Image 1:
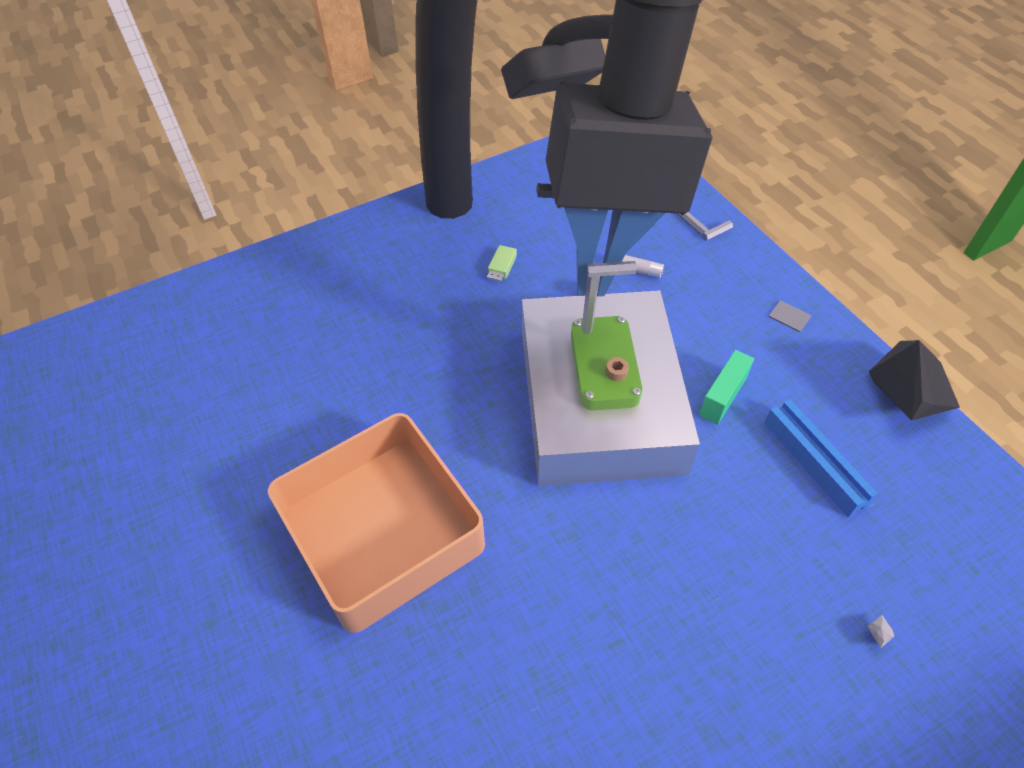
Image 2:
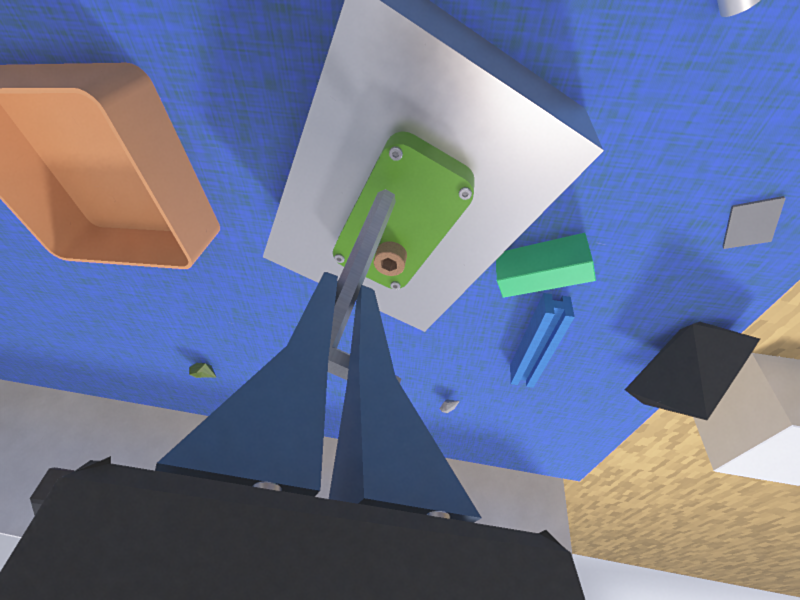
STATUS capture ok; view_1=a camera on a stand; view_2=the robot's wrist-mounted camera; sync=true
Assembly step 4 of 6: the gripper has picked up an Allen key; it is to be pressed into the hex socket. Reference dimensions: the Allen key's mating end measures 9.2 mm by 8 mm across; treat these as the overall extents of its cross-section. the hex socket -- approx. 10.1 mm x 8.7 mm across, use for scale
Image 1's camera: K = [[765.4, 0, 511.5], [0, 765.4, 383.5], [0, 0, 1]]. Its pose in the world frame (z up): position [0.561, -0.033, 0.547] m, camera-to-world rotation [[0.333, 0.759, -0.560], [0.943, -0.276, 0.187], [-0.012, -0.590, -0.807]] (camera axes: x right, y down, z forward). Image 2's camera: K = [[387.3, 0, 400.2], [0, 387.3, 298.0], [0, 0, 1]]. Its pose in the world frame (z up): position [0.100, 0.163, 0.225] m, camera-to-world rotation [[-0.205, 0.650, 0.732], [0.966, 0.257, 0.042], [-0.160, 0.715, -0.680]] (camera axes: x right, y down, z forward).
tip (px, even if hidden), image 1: [586, 329]
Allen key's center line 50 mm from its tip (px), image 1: [591, 295]
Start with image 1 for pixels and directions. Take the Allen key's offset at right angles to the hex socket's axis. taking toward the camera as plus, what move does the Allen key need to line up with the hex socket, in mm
+32.0 mm
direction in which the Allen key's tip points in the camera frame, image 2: [0.25, -0.79, 0.56]
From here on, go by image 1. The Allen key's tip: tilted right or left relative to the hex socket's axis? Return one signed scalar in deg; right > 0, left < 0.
-1
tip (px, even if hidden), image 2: [387, 196]
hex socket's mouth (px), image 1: [617, 365]
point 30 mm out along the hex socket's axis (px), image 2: [377, 304]
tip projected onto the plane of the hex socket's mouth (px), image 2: [387, 195]
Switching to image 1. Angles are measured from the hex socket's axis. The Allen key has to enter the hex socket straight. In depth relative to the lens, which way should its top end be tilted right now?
Away from the lens
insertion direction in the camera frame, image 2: [0.16, -0.72, 0.68]
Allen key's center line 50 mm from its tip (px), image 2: [351, 279]
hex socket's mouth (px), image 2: [388, 264]
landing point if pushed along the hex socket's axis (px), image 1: [586, 330]
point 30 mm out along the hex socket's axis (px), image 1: [621, 341]
